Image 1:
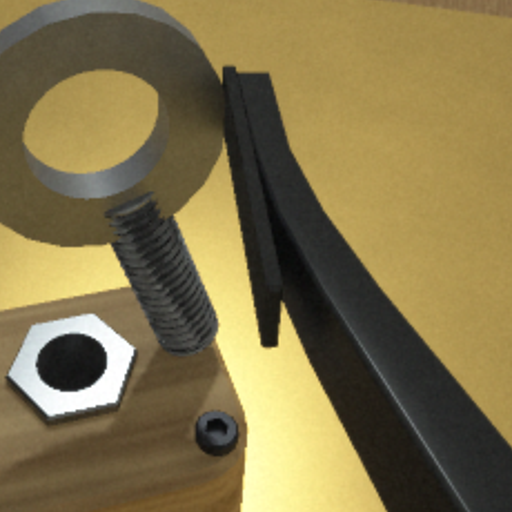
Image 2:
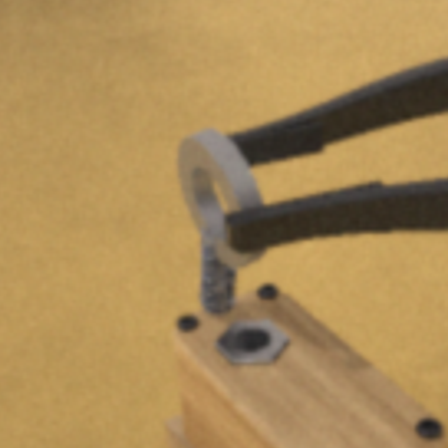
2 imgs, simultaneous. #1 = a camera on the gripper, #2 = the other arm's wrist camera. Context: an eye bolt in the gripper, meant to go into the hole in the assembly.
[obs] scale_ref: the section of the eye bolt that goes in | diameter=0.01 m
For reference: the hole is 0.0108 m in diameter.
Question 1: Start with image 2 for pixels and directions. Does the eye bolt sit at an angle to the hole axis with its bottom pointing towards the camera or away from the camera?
Away

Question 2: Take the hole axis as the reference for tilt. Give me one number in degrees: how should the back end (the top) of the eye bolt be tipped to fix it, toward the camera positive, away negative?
-18.5°

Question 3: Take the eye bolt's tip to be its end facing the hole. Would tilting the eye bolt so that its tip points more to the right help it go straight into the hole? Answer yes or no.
yes

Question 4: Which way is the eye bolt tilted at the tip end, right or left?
Left

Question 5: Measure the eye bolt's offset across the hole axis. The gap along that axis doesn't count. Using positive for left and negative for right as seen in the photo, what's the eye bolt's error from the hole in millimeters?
+8.4 mm

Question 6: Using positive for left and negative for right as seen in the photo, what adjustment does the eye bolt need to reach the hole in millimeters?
-8.4 mm

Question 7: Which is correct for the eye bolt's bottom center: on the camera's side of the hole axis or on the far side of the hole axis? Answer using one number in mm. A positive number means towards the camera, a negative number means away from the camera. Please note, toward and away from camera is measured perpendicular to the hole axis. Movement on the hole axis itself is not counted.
-16.2

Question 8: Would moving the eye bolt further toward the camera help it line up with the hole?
Yes
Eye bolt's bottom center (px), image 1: [189, 331]
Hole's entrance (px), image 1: [72, 361]
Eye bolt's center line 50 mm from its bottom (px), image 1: [68, 71]
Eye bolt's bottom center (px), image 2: [217, 301]
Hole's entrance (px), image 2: [251, 339]
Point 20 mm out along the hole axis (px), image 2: [247, 274]
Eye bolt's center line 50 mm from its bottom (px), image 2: [221, 174]
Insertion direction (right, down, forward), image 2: [0.08, 0.90, 0.43]
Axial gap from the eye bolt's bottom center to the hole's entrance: 1.6 mm
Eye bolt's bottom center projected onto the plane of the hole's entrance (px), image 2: [217, 306]
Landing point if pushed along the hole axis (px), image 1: [189, 338]
